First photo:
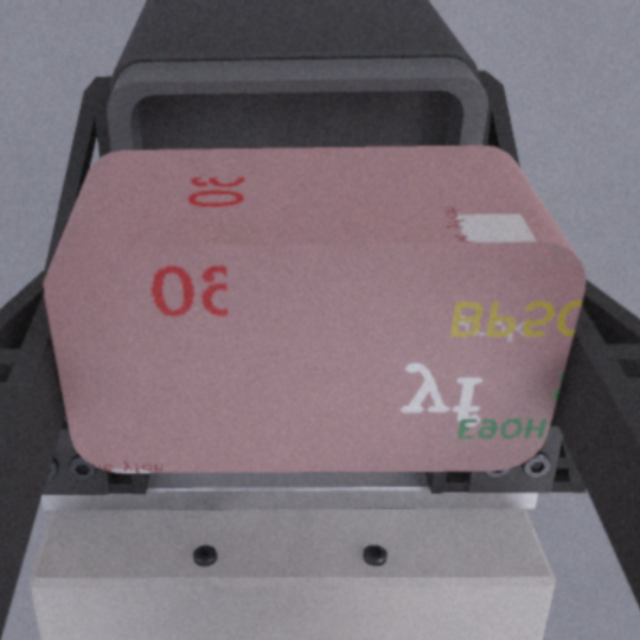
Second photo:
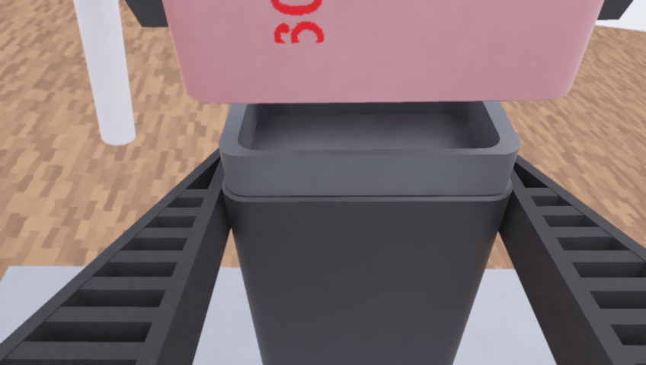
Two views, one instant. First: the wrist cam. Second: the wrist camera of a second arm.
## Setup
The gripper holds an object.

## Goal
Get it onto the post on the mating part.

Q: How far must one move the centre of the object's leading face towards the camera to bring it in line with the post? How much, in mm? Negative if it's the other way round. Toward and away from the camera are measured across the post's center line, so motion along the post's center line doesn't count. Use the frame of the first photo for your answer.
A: 5.6
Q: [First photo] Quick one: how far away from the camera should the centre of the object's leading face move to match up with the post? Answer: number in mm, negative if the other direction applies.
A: -5.6
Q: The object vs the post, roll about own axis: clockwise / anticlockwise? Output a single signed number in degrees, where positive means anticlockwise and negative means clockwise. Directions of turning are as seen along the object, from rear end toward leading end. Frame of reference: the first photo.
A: 0
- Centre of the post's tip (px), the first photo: (295, 177)
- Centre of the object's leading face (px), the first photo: (299, 256)
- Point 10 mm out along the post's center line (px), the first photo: (298, 206)
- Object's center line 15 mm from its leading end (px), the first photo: (305, 314)
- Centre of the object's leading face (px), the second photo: (370, 53)
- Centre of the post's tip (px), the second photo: (364, 110)
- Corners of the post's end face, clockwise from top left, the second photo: (240, 77), (484, 74), (527, 154), (213, 156)
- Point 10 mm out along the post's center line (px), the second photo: (366, 65)
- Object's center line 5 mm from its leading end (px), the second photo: (371, 25)
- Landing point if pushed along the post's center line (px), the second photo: (367, 125)
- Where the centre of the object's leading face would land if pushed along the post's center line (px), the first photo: (295, 210)
